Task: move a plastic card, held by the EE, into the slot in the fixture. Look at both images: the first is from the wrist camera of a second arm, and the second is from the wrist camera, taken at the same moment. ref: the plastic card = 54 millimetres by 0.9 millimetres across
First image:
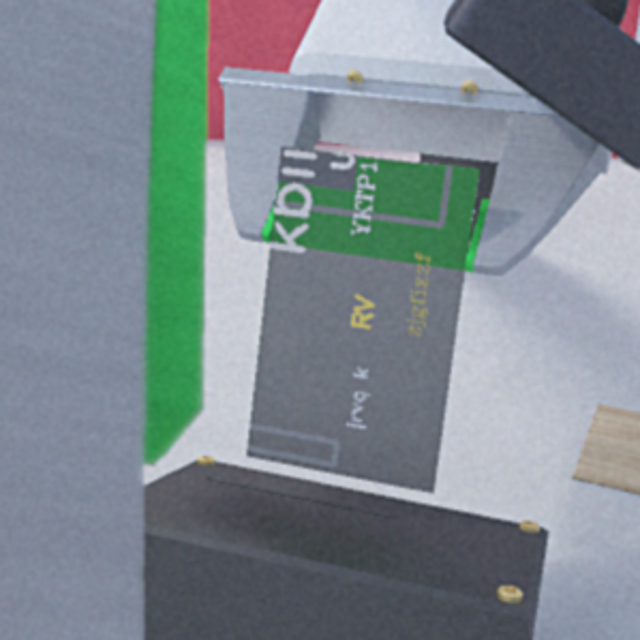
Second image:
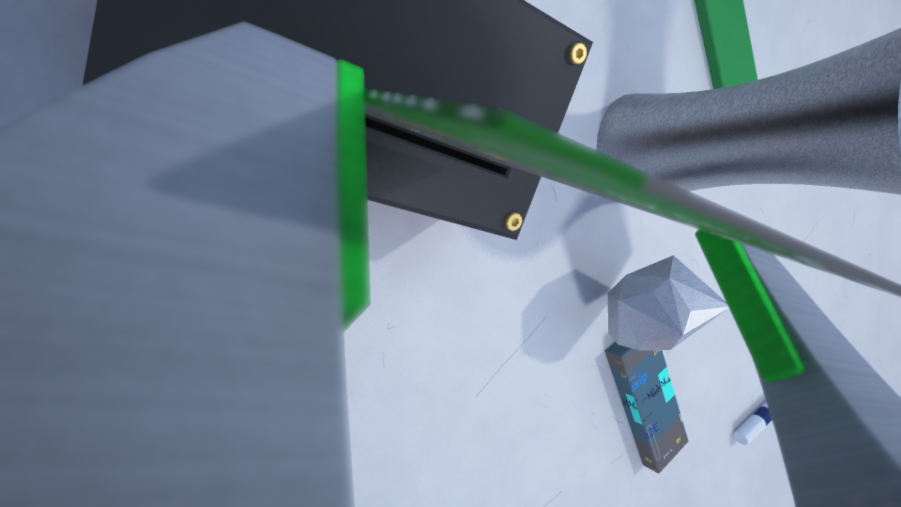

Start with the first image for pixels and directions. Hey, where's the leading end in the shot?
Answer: (338, 474)

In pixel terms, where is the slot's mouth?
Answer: (300, 496)

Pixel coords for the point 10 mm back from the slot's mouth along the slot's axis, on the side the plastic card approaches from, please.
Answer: (304, 462)

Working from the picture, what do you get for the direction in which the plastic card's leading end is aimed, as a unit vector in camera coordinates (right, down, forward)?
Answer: [-0.13, 0.98, 0.11]

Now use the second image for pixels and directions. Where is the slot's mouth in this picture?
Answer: (422, 142)

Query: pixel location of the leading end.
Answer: (399, 123)

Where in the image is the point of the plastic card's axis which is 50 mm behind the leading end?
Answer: (521, 161)

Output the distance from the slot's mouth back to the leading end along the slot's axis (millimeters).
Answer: 9.0 mm

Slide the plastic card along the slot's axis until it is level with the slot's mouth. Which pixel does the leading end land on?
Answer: (386, 119)

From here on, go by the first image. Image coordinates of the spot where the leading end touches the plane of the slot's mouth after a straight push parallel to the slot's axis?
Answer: (333, 506)

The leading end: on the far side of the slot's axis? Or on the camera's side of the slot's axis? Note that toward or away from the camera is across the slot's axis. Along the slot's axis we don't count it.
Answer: camera's side

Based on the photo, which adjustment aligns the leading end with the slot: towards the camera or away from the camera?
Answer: away

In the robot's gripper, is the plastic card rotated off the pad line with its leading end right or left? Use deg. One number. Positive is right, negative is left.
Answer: 0

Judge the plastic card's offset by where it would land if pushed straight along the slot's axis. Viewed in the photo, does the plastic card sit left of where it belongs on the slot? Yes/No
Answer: No

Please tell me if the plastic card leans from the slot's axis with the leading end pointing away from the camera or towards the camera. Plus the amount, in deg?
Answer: 0°

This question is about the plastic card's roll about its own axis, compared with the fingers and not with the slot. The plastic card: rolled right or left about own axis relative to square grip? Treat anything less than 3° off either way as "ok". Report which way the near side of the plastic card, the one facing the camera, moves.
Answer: ok

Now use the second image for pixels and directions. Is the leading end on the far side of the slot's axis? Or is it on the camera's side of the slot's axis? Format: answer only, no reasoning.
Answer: camera's side

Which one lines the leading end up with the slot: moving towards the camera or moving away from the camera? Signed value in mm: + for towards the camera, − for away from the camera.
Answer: -10.7
